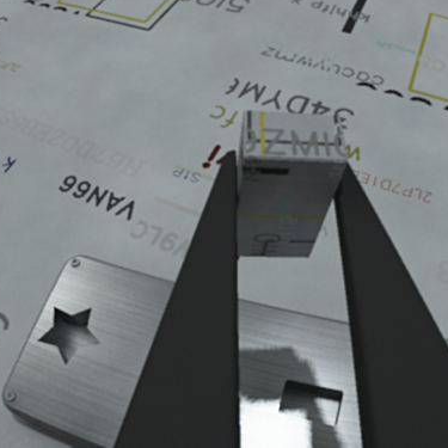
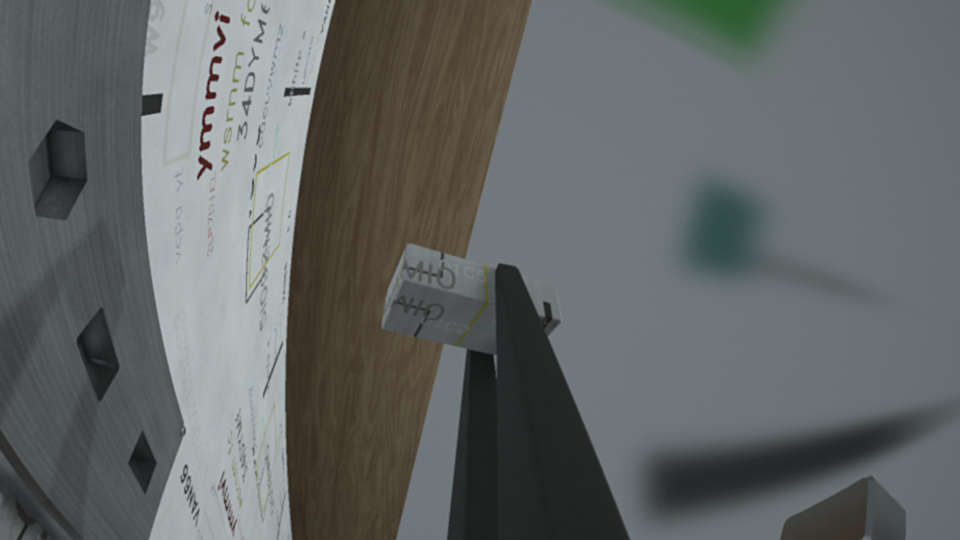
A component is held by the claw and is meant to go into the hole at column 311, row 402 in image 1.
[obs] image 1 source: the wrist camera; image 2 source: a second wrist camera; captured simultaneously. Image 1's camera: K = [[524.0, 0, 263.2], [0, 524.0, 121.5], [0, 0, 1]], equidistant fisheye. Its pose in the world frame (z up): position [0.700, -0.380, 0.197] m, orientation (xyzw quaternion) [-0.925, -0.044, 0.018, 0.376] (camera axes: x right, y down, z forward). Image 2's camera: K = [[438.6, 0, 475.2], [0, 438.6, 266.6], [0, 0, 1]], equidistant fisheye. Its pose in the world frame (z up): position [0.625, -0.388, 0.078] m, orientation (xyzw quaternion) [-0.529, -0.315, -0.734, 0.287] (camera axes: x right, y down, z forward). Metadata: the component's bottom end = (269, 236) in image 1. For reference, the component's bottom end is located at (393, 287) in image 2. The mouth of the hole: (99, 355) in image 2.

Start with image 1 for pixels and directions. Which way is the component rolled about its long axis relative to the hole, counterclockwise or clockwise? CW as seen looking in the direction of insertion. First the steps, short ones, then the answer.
Across its tip, its midline runs from (232, 235) to (306, 237)
Matched to the hole, that would run from (233, 226) to (305, 246)
So it's rolled about 17° counterclockwise
Final answer: counterclockwise
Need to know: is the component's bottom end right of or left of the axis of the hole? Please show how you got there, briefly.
Tip at (269, 236), hole at (311, 402)
Gap along the axis ≈ 71.3 mm
Pushed straight in, it lands at (267, 337)
Its miss has a component of 52.2 px left
Scale that way ≈ 2.84 px/mm
Offset = 52.2 / 2.84 = 18.4 mm
Final answer: left
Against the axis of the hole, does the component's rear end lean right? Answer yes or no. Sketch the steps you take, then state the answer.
Tip at (269, 236)
30 mm back along its center line: (287, 164)
If it were straight, that would be at (270, 159)
The difference has a component of 17.4 px right
At about 4.91 px/mm, that's 17.4 / 4.91 = 3.5 mm
Its rear end leans asin(3.5 / 30) = 7° that way, so its tip points left
Final answer: yes
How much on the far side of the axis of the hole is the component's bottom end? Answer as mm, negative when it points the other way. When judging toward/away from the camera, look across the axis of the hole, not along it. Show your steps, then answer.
Image 1: tip at (269, 236), hole at (311, 402)
Image 2: tip at (393, 287), hole at (99, 355)
Let g be the gap along the axis, d the offset away from image 1's camera, and s the offset to the right in image 1
s ≈ -18.4 mm
In image 1 it looks 35.4 mm out along the axis: 0.25 g + 0.95 d + 0.19 s = 35.4
In image 2 it looks 59.0 mm out along the axis: 0.84 g + 0.31 d + 0.44 s = 59.0
Solving: g = 71.7 mm, d = 22.1 mm
Final answer: 22.1
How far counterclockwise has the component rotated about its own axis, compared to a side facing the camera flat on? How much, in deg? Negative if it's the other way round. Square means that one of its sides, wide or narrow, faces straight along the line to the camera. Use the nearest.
14
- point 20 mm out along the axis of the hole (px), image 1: (316, 387)
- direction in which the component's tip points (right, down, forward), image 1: [-0.11, 0.67, 0.74]
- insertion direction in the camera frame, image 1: [0.00, 0.70, 0.72]
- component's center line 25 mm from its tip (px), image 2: (490, 312)
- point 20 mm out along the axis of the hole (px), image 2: (166, 373)
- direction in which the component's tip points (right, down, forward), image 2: [-0.92, -0.26, -0.29]
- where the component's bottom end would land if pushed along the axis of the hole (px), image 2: (123, 240)
